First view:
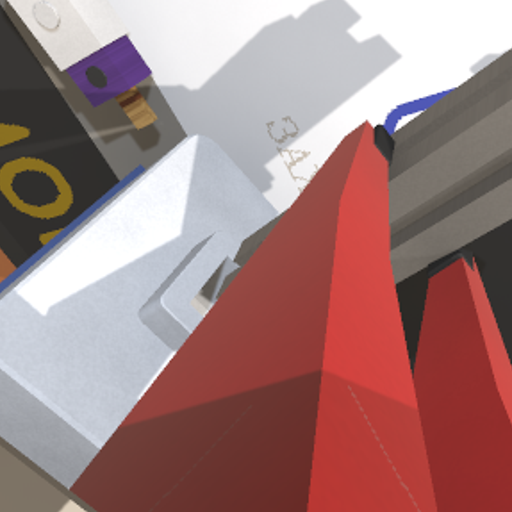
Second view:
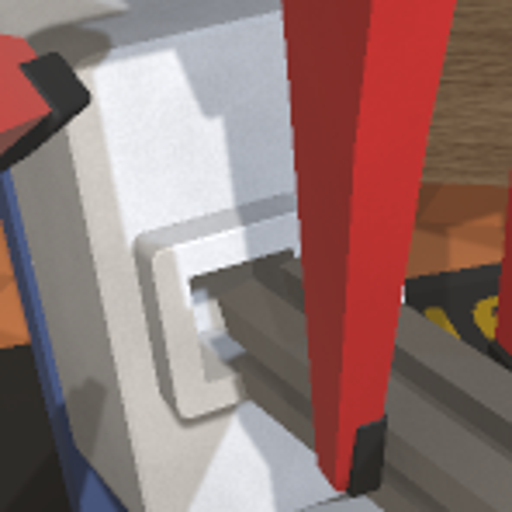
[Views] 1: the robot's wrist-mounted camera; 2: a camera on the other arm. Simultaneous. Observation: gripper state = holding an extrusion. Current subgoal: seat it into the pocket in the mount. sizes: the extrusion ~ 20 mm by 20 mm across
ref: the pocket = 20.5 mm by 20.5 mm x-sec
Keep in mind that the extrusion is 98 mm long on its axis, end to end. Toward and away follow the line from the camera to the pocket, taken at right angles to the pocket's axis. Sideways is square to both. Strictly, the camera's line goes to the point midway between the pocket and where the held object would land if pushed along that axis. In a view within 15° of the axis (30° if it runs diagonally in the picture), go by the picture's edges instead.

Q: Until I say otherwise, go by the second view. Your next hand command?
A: Turn the extrusion 8.9° clockwise, as seen from its back end. Move the extrusion 3 mm down in the image and 2 mm farther from the camera. Then guide it straight in.

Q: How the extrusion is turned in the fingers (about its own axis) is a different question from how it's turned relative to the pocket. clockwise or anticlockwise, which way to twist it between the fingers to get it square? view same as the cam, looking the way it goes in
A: clockwise

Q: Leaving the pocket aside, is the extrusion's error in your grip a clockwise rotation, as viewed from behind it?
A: No

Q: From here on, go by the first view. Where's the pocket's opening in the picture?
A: (238, 307)

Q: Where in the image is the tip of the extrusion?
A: (262, 293)

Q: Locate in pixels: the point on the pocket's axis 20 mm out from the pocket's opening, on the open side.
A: (291, 276)

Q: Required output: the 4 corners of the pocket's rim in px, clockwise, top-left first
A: (227, 255), (280, 310), (249, 361), (189, 303)

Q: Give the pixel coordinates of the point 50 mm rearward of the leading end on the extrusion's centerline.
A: (415, 195)

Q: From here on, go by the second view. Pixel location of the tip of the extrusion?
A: (281, 323)

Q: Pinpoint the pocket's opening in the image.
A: (248, 316)

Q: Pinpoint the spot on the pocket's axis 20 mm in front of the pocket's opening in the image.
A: (298, 358)

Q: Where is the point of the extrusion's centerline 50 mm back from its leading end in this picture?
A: (439, 440)

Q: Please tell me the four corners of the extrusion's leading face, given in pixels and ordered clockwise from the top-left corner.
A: (216, 297), (316, 247), (341, 348), (247, 397)

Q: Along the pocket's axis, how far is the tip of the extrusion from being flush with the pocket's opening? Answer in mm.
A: 12 mm

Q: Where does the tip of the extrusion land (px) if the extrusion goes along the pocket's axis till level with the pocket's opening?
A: (251, 298)

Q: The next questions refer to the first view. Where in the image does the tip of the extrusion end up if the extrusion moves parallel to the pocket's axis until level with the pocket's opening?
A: (230, 312)
